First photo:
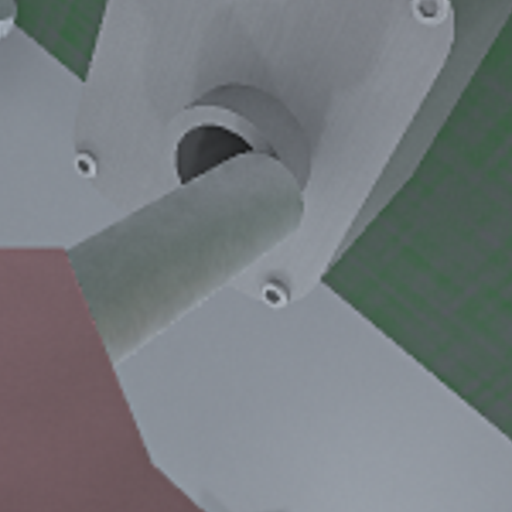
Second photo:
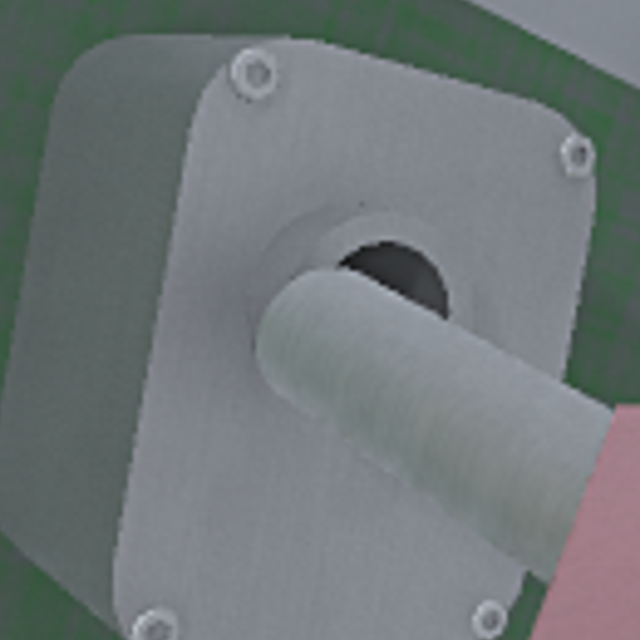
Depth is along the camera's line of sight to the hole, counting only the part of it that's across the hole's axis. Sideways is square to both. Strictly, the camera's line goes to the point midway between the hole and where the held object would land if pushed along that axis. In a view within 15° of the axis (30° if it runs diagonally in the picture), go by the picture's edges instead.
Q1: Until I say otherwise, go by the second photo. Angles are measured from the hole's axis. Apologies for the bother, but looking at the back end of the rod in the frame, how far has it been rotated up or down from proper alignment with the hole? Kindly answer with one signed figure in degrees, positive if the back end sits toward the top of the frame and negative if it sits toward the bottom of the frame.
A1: -8°
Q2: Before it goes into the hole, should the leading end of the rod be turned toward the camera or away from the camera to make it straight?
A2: away
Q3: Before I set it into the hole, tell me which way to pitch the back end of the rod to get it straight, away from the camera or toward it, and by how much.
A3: Toward the camera by 5°
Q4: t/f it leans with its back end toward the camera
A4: false
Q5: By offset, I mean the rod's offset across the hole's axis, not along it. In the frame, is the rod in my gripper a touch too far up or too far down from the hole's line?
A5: down
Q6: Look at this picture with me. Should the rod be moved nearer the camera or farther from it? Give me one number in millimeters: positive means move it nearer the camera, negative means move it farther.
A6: -8.3 mm
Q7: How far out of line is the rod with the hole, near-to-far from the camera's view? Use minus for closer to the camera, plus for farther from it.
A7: -8.3 mm
